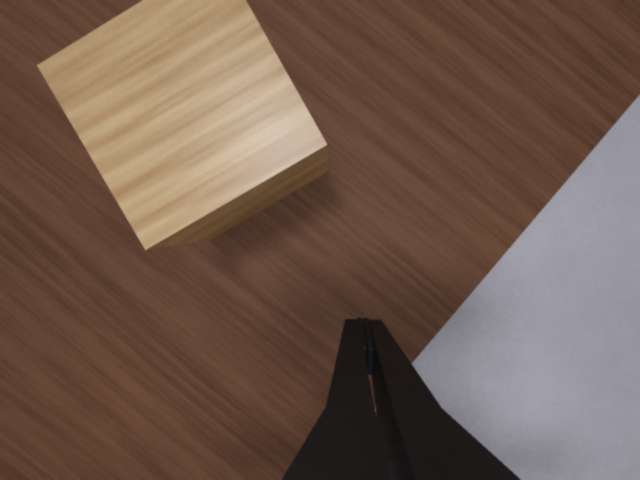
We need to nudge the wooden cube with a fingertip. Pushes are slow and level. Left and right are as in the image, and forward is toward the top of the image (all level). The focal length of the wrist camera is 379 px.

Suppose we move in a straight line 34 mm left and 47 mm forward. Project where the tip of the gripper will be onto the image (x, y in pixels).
[243, 165]

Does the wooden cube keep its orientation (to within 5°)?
Yes
